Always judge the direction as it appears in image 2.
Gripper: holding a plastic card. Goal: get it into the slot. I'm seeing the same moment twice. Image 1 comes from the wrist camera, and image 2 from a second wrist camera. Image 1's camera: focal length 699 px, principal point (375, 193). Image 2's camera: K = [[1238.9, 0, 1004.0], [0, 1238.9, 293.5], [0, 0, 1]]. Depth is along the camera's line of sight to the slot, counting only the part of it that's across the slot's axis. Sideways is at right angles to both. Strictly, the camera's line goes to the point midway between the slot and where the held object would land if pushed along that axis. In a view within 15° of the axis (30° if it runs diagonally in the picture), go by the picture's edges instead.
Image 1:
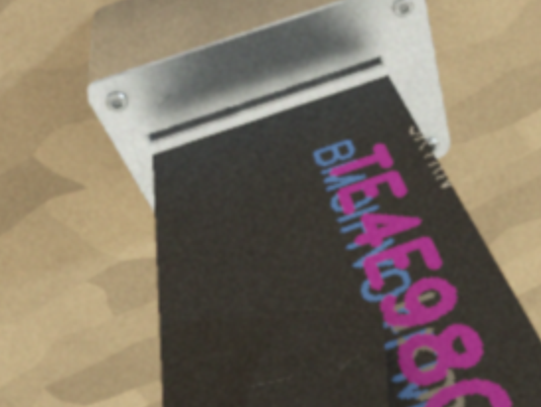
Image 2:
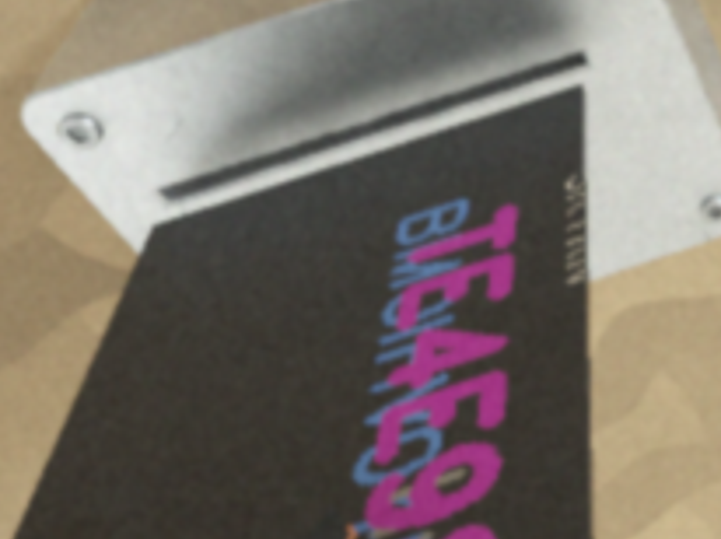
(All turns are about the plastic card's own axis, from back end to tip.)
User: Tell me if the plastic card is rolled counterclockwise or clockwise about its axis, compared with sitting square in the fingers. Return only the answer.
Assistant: Counterclockwise
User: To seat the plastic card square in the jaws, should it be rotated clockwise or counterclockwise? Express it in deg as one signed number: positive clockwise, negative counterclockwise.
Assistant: 10
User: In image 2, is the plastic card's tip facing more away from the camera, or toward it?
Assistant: Away
